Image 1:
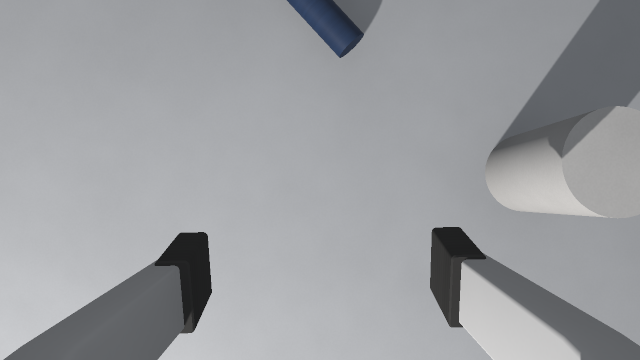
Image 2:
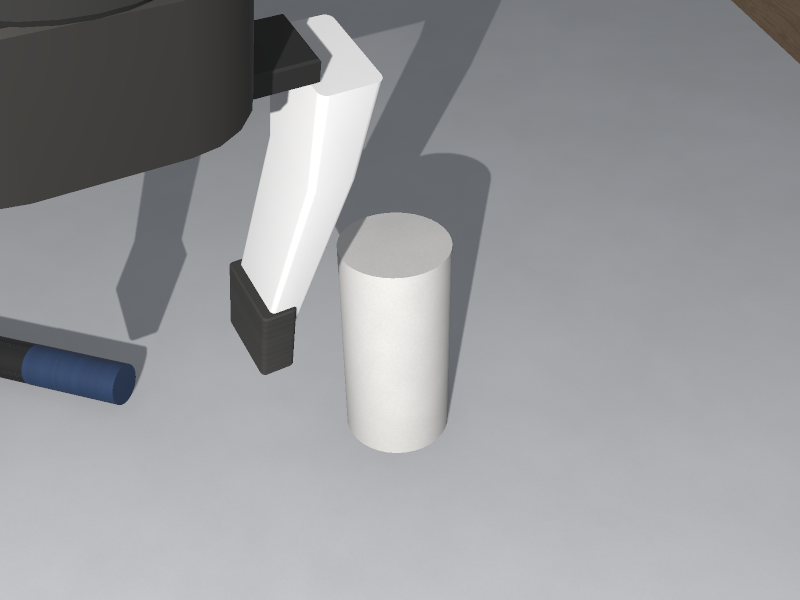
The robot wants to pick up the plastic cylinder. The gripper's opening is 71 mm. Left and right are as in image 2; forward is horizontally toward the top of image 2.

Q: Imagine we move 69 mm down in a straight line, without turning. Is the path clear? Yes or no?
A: Yes
